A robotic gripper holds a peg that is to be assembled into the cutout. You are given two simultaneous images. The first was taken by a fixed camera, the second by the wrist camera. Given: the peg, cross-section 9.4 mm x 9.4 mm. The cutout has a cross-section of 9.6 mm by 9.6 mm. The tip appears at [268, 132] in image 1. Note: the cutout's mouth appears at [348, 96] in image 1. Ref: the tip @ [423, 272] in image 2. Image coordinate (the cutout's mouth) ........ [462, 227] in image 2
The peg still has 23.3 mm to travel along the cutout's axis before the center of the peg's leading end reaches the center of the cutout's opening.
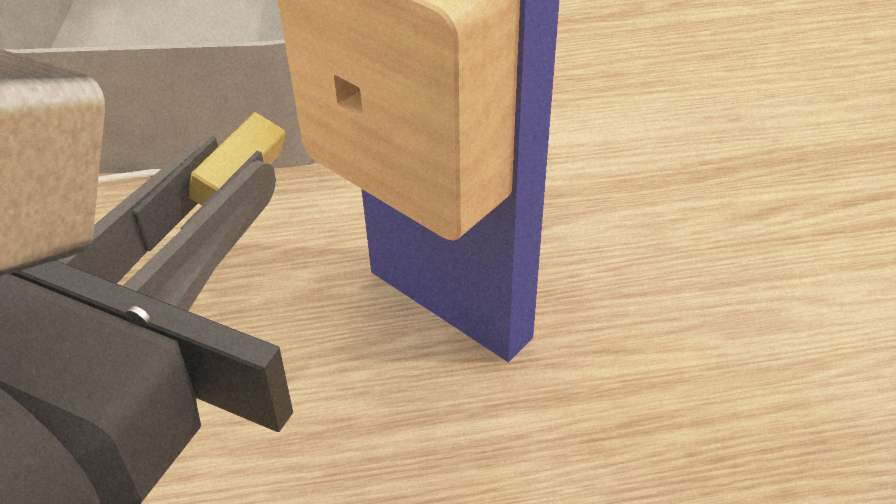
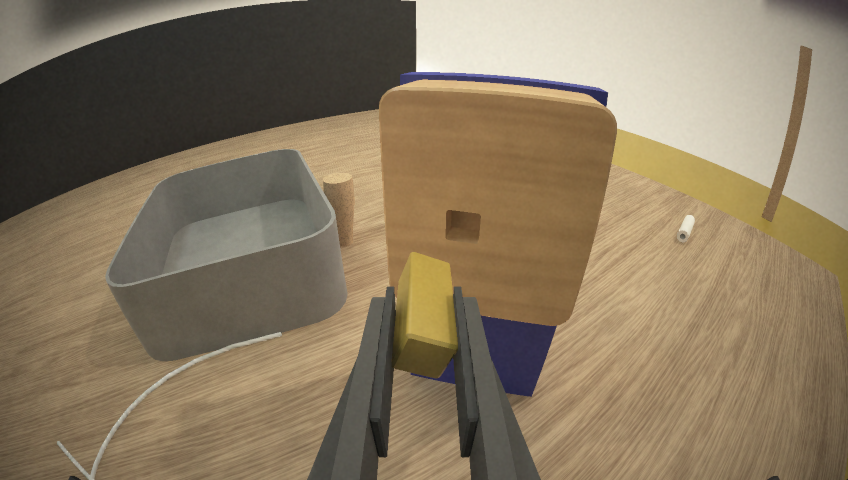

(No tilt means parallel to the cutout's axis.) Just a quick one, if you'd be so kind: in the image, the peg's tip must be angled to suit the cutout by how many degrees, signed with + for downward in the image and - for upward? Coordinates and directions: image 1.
+10°
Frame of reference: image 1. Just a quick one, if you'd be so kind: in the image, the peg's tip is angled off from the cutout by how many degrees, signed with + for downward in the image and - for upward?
-10°
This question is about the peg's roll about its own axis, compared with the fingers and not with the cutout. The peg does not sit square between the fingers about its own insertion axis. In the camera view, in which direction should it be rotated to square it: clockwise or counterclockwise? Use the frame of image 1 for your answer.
Counterclockwise
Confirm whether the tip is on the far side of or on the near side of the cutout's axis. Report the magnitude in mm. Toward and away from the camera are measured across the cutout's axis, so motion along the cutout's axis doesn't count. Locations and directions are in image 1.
3.4 mm to the far side
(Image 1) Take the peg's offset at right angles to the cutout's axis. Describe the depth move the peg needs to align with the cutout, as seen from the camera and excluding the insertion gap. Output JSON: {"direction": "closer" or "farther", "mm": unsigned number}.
{"direction": "closer", "mm": 3.4}
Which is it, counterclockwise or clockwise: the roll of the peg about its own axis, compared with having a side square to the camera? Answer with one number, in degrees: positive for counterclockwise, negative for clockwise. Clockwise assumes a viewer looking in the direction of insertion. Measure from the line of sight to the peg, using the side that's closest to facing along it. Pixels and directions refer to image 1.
20
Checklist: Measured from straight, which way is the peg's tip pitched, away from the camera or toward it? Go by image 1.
The tip is pitched 13° away from the camera.
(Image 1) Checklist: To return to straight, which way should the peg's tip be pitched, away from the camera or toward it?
The tip should be pitched 13° toward the camera.
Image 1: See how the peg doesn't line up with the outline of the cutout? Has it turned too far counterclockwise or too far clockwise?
clockwise
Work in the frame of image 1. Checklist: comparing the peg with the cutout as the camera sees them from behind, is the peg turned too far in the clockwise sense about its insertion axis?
Yes
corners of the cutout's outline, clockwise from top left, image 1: [333, 73], [360, 88], [363, 118], [337, 104]
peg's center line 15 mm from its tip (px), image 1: [233, 168]
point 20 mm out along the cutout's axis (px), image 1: [290, 134]
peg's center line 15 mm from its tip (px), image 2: [423, 316]
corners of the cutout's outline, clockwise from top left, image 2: [446, 209], [481, 213], [478, 244], [445, 239]
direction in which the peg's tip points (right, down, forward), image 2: [0.00, -0.49, 0.87]
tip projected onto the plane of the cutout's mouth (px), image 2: [446, 224]
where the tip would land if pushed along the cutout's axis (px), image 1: [335, 89]
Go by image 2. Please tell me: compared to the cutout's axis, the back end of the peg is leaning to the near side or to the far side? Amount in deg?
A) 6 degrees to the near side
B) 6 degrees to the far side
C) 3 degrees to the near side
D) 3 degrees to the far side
A
